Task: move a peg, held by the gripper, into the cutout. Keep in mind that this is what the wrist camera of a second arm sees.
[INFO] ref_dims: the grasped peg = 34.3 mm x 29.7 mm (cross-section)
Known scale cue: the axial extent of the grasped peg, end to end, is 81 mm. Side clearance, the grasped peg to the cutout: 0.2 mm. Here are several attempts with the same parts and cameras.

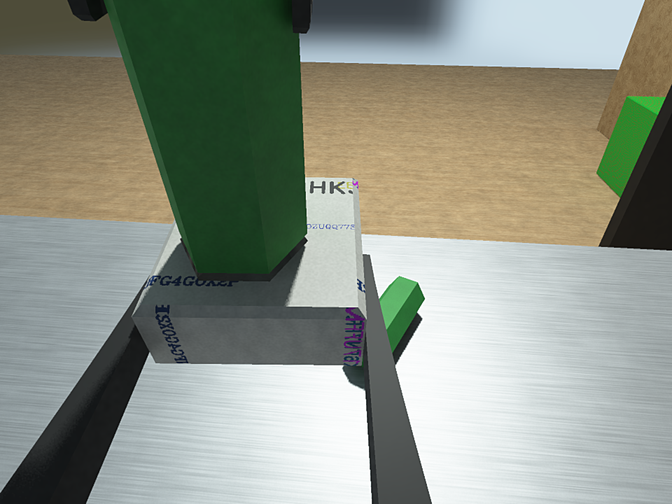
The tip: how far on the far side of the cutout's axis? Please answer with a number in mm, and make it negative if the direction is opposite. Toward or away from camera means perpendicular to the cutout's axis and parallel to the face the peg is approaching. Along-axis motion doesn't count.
0.0

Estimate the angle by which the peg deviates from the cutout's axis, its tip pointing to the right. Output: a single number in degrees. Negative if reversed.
0.2

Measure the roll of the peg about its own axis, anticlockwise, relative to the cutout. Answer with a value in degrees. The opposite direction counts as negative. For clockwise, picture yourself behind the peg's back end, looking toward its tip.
0.0

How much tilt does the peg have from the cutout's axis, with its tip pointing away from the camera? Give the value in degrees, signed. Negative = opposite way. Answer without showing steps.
0.2
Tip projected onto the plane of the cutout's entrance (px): (244, 239)

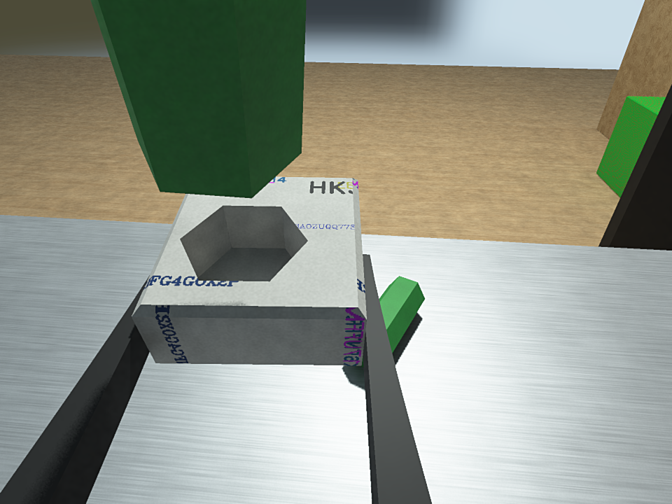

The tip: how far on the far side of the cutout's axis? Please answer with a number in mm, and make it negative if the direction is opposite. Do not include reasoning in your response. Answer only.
-4.7

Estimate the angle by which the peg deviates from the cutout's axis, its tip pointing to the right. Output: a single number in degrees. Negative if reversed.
-1.9

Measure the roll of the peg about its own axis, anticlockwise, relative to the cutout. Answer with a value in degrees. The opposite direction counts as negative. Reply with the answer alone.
0.0

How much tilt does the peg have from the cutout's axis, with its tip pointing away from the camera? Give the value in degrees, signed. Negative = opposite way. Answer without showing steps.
8.1
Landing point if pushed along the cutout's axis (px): (241, 252)

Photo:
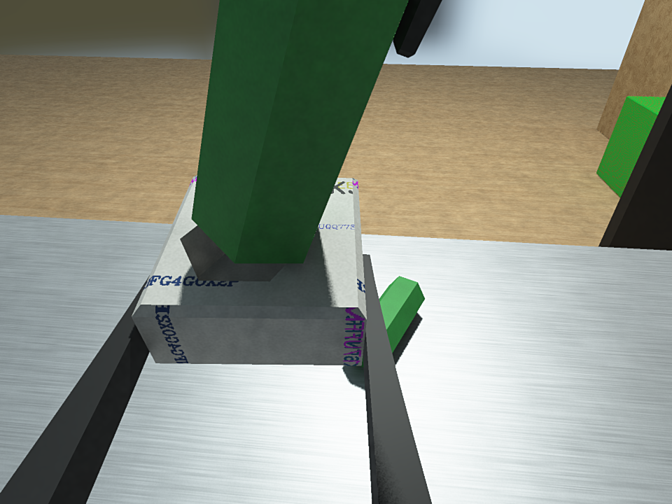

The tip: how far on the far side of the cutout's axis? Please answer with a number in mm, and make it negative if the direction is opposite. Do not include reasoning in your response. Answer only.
0.0

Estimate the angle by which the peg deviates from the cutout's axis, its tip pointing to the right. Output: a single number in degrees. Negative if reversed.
-17.2

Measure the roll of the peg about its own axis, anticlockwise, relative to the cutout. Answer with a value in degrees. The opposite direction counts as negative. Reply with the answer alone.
17.9
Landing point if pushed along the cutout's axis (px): (261, 237)

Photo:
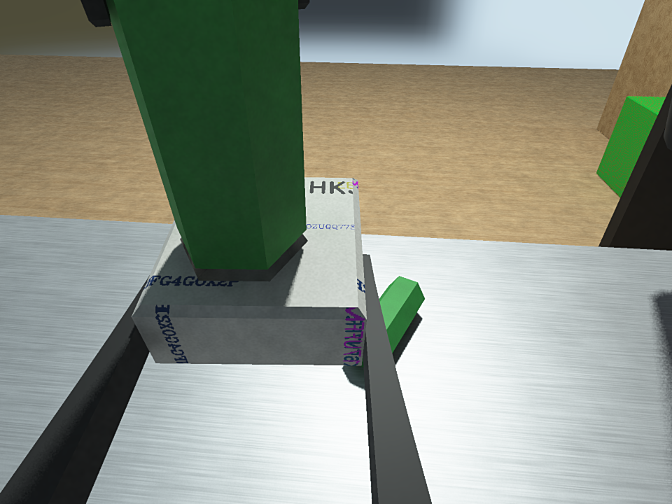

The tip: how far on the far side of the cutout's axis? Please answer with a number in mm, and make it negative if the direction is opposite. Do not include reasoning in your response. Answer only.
0.1

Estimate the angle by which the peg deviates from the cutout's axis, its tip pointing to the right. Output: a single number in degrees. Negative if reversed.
-0.1

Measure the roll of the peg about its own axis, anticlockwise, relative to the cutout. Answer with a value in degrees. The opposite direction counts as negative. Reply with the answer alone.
0.0

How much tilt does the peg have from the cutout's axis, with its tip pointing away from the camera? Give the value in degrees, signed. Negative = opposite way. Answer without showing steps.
0.0
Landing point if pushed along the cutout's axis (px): (243, 239)

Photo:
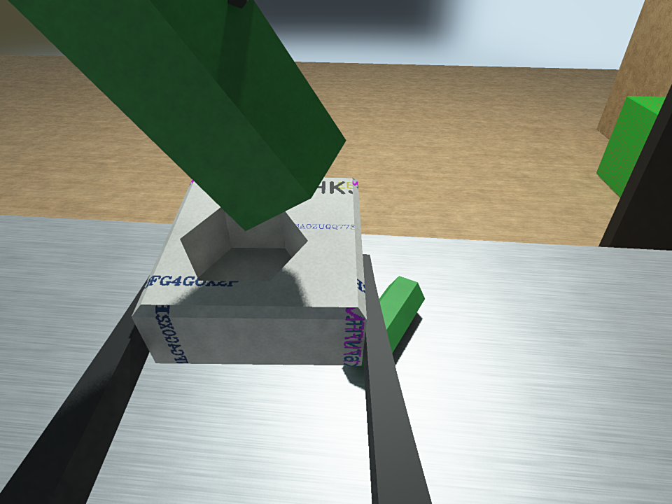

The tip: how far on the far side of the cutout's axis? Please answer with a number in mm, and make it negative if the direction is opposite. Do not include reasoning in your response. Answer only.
-3.4

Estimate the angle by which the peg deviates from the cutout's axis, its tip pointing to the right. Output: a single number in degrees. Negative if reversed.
31.9

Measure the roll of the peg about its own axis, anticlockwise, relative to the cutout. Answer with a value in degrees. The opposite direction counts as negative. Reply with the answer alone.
0.0
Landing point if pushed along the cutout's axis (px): (288, 242)

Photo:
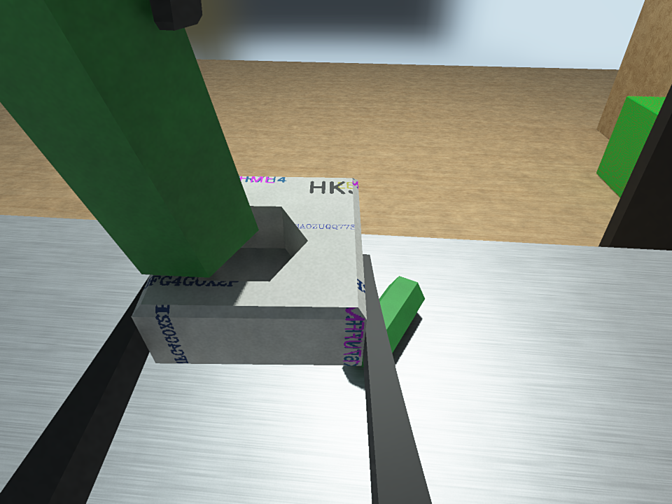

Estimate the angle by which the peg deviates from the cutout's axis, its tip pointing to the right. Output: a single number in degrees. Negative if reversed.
8.9

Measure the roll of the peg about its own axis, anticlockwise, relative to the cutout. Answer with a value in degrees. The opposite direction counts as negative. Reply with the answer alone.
-6.8

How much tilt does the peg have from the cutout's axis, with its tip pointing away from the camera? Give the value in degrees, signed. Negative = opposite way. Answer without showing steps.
6.5
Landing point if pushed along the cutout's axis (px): (199, 244)

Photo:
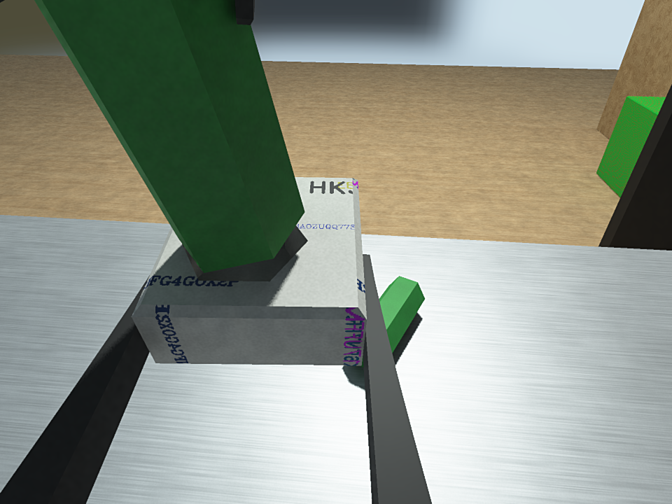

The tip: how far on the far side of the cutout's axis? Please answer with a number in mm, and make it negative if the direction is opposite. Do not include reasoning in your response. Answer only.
-0.1

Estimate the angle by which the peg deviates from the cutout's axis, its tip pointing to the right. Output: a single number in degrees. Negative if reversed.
10.8

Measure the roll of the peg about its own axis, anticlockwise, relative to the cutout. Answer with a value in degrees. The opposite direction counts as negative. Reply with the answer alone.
6.8
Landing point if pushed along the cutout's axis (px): (244, 240)

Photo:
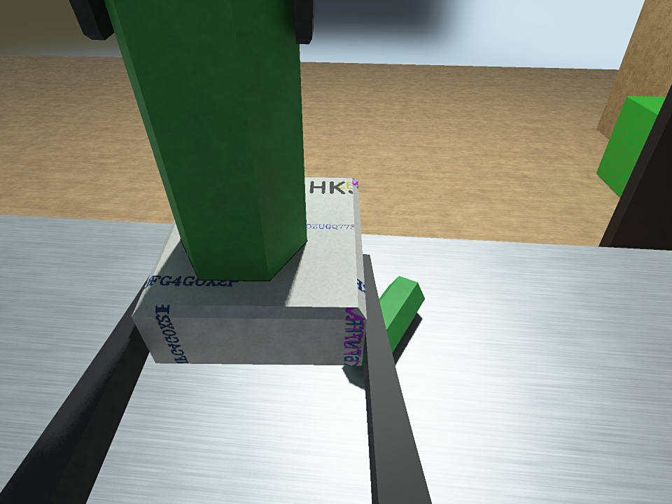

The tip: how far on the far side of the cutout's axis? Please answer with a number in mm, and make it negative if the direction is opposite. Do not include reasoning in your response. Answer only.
0.0

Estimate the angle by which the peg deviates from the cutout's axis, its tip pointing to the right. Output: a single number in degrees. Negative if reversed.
0.0

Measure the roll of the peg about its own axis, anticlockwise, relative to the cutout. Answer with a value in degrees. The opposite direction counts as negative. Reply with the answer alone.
0.0

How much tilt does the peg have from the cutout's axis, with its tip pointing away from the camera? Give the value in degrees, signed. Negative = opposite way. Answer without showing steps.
0.0
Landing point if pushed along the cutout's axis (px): (244, 239)
